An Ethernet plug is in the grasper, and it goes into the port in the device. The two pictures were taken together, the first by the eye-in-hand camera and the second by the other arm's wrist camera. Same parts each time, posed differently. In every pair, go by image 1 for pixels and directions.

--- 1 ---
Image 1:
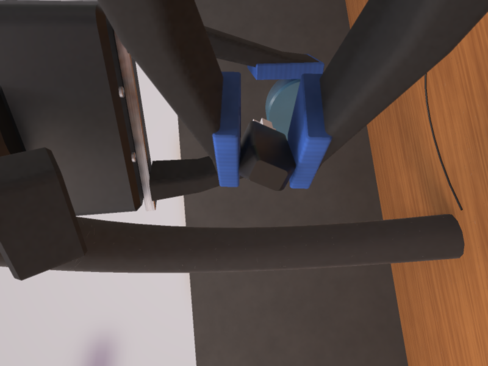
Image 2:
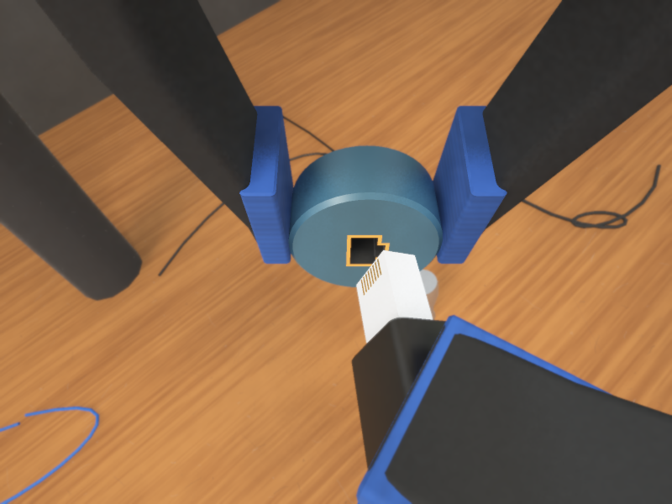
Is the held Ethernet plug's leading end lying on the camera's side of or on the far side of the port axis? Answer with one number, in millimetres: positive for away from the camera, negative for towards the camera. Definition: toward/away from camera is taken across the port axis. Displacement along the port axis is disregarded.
-10.0
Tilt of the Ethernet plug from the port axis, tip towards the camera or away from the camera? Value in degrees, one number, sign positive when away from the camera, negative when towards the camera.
+6.6
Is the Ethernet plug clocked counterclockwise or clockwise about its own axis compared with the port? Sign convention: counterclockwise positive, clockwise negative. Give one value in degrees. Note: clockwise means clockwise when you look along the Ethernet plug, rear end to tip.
-22.6
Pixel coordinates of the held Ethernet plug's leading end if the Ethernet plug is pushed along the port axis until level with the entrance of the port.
(260, 113)

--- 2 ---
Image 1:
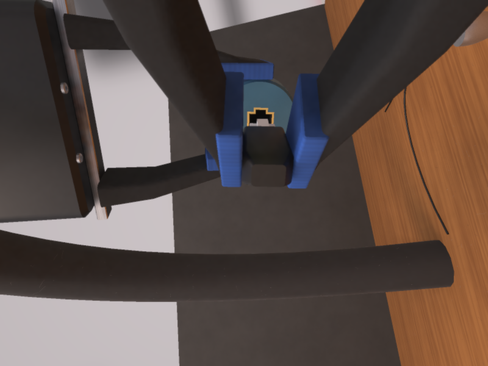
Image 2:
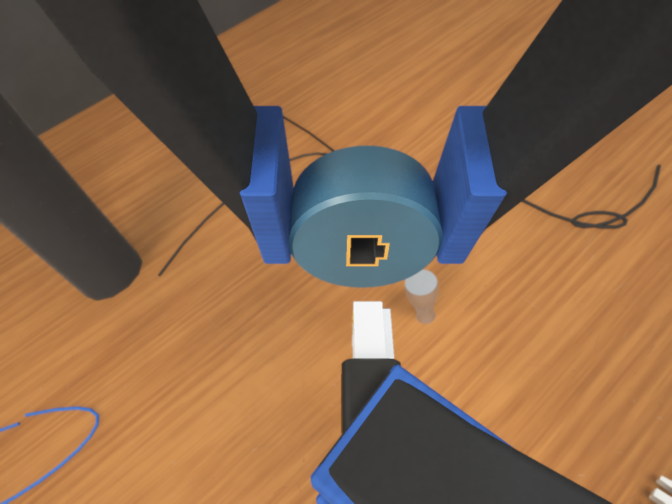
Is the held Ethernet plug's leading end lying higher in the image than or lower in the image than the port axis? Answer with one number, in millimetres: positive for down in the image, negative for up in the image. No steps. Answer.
0.0
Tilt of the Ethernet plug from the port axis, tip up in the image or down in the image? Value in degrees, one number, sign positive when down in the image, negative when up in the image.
0.0
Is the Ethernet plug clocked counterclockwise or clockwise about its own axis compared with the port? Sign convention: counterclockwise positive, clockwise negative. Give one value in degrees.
0.0
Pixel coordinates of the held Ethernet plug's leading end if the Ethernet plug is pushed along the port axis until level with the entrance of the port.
(260, 120)

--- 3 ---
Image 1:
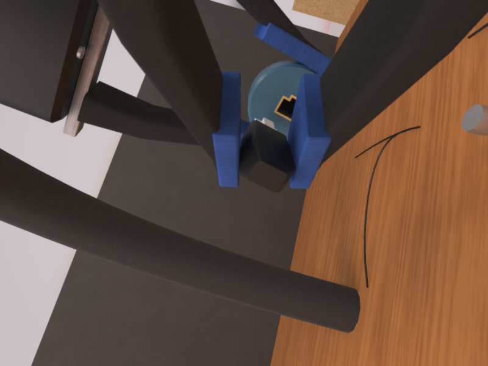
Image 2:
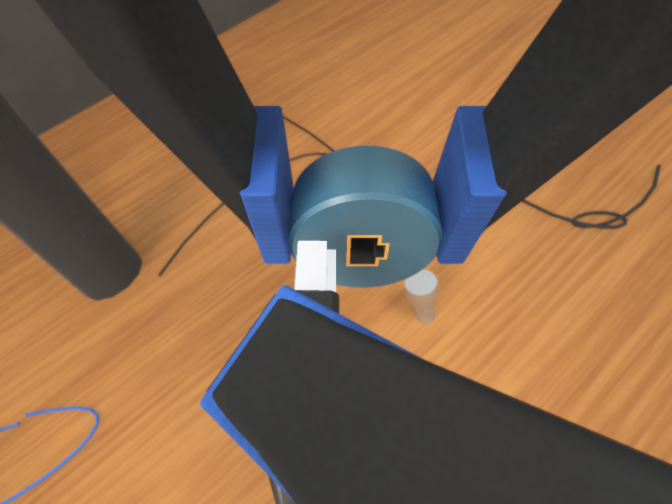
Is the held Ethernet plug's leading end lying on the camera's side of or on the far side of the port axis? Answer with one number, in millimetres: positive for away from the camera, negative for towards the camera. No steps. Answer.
+2.7
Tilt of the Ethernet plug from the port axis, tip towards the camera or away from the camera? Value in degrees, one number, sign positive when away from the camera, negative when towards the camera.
+0.2
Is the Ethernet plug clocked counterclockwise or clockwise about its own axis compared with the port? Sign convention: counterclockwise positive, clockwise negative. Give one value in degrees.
-0.2
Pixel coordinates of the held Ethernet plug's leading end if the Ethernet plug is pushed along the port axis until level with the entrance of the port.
(262, 125)

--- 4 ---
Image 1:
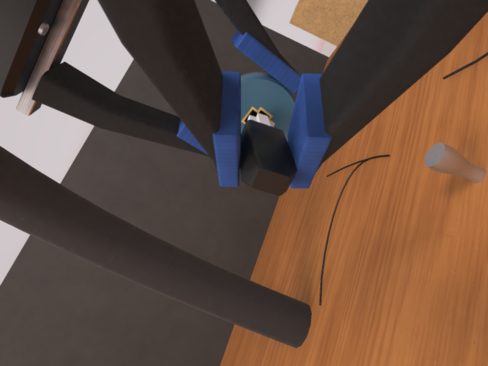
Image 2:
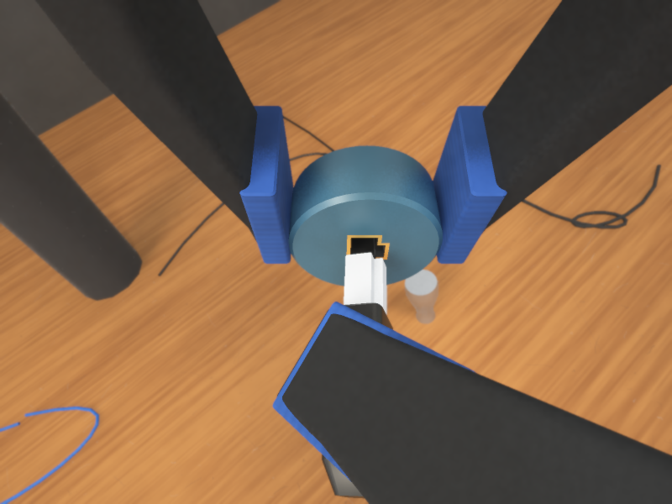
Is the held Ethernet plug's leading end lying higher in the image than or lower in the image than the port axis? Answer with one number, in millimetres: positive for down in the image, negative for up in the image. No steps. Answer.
0.0
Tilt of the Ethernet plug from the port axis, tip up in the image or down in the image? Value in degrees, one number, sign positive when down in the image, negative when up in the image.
-5.4
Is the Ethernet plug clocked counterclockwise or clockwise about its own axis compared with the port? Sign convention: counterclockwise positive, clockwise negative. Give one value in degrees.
+16.5
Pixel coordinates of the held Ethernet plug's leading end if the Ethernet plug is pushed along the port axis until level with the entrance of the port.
(258, 122)

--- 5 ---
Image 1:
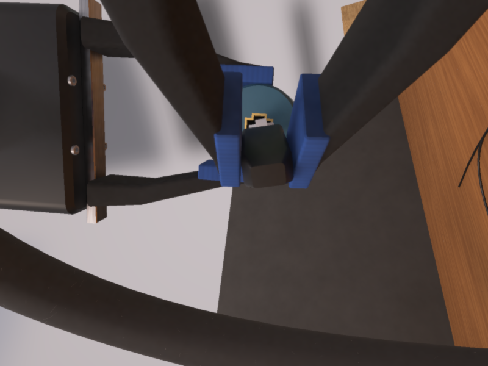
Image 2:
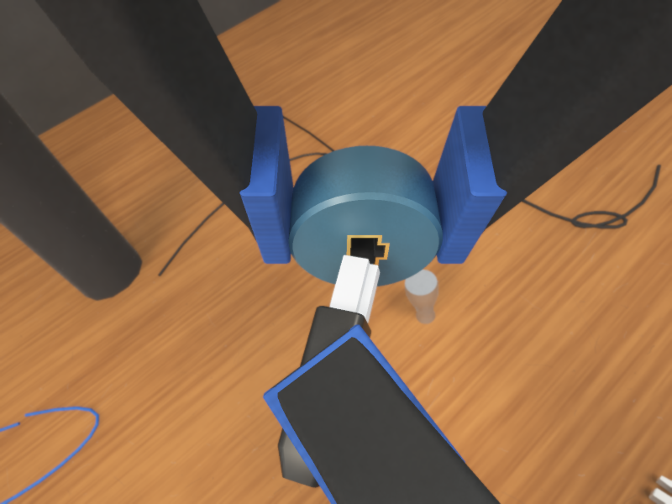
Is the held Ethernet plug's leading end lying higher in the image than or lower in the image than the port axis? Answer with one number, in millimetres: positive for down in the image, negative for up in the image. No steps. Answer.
+1.2
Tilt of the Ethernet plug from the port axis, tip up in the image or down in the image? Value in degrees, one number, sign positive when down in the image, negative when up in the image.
-15.4
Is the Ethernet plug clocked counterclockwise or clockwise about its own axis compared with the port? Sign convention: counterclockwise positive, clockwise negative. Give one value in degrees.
+9.3
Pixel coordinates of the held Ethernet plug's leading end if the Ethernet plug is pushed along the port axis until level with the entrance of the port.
(263, 130)

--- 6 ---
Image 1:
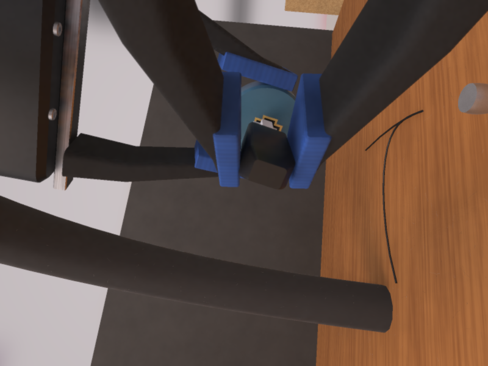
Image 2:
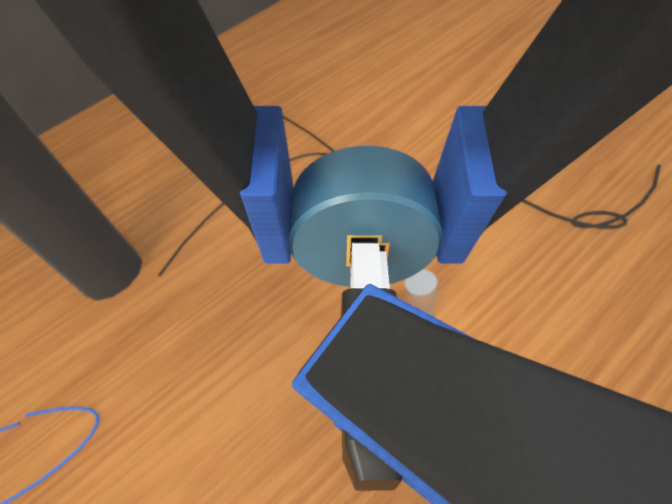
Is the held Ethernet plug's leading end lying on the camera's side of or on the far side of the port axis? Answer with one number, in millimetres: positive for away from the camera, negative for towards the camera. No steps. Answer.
-0.8
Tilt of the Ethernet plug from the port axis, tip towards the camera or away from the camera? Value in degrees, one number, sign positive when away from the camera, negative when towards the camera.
+0.8
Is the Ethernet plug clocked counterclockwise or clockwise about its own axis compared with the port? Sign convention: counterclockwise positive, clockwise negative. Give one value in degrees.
-1.2
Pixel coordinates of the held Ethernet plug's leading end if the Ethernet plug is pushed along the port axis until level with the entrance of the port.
(262, 129)
